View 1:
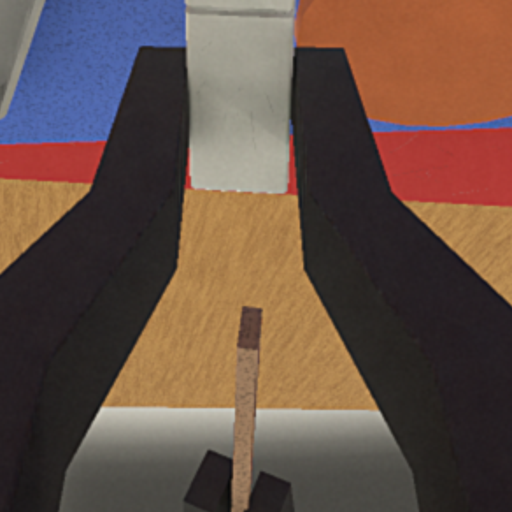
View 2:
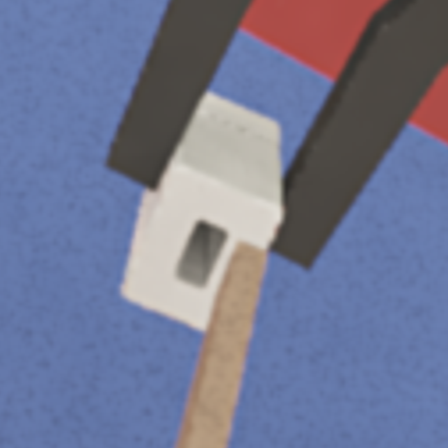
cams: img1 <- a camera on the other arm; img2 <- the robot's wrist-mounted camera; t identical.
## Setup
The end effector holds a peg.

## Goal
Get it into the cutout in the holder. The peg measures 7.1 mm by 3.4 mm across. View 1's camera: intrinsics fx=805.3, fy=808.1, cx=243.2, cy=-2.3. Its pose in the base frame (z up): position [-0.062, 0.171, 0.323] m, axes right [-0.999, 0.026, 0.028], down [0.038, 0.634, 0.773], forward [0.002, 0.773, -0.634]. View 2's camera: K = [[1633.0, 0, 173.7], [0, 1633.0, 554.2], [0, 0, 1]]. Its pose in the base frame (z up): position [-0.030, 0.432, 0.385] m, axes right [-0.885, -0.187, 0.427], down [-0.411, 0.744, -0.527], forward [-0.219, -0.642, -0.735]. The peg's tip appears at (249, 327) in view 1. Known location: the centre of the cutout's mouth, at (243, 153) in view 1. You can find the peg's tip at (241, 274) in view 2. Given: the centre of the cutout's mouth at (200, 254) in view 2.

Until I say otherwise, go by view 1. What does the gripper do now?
Swing the peg's rear end 10° to the near side, pivoting on its tip. Twist it 3° clockwise, as seen from its rear end. Move the peg 1.3 mm left and 8.5 mm to the far side. Then slide it straight in.
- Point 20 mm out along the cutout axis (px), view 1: (242, 250)
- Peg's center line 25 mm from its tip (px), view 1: (246, 401)
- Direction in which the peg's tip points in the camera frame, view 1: [0.02, -0.78, -0.62]
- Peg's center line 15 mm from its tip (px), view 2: (223, 347)
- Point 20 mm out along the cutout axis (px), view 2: (194, 312)
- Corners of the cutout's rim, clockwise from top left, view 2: (197, 216), (231, 231), (204, 291), (170, 277)
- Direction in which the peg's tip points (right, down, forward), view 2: [0.14, -0.60, 0.79]
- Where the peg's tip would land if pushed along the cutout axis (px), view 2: (243, 196)
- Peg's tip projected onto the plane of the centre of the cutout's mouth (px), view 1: (251, 191)
